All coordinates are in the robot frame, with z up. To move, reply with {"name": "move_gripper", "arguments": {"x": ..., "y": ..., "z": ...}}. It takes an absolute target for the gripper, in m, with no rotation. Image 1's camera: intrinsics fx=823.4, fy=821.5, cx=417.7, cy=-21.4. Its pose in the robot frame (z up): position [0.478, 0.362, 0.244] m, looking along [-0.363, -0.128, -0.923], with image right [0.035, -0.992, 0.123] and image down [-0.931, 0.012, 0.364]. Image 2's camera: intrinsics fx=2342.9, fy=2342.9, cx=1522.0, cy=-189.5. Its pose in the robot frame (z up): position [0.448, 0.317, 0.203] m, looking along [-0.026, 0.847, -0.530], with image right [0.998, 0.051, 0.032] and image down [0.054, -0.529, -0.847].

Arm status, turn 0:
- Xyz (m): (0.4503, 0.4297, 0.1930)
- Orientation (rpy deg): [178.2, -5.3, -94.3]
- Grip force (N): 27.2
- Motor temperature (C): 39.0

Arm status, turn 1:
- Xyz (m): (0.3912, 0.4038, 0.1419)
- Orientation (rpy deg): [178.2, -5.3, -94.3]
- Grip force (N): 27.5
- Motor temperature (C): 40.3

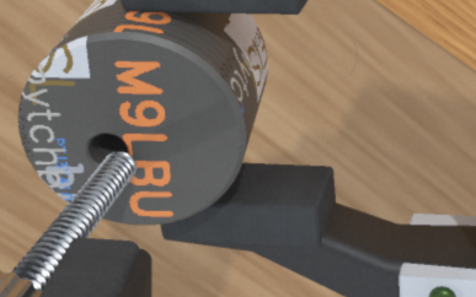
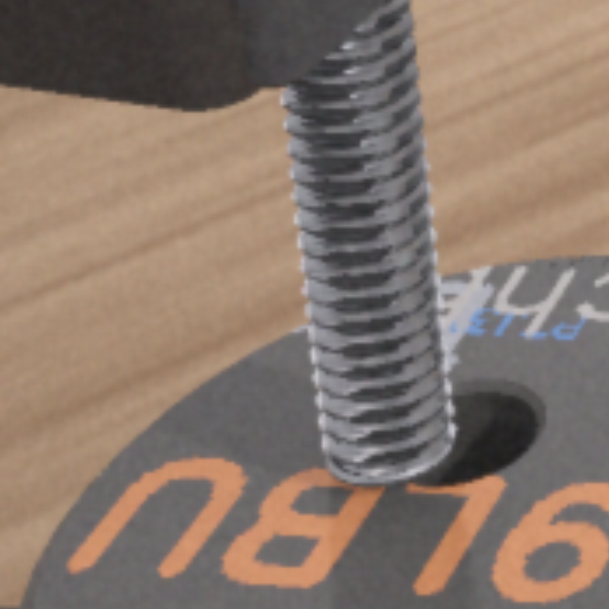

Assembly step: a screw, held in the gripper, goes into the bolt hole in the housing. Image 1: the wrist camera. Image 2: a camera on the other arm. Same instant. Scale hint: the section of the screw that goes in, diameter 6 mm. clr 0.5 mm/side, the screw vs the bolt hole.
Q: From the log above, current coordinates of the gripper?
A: (0.3912, 0.4038, 0.1419)

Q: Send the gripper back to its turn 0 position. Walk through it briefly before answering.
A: Now at (0.3912, 0.4038, 0.1419)
Move by (0.0591, 0.0259, 0.0511)
x: 0.3912 + 0.0591 = 0.4503
y: 0.4038 + 0.0259 = 0.4297
z: 0.1419 + 0.0511 = 0.1930
Answer: {"name": "move_gripper", "arguments": {"x": 0.4503, "y": 0.4297, "z": 0.1930}}

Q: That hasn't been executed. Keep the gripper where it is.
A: {"name": "move_gripper", "arguments": {"x": 0.3912, "y": 0.4038, "z": 0.1419}}

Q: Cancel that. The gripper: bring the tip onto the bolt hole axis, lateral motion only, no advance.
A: {"name": "move_gripper", "arguments": {"x": 0.3936, "y": 0.4062, "z": 0.1417}}
